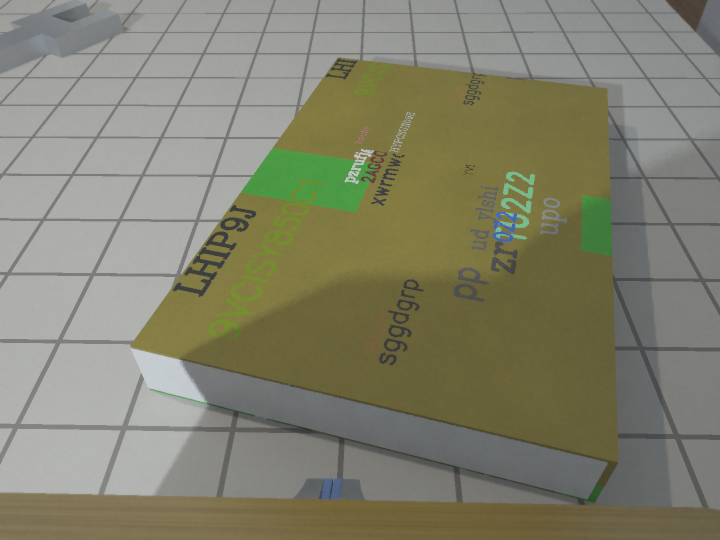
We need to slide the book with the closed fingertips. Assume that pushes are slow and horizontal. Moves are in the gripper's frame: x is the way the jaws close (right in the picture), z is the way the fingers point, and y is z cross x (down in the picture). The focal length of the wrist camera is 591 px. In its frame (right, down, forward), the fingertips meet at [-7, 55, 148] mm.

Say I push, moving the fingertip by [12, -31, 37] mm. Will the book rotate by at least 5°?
No

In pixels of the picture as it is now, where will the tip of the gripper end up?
[381, 342]

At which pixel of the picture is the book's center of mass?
[424, 208]

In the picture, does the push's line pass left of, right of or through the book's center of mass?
Through it

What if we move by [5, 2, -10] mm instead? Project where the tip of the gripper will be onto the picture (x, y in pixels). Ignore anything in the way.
[353, 519]
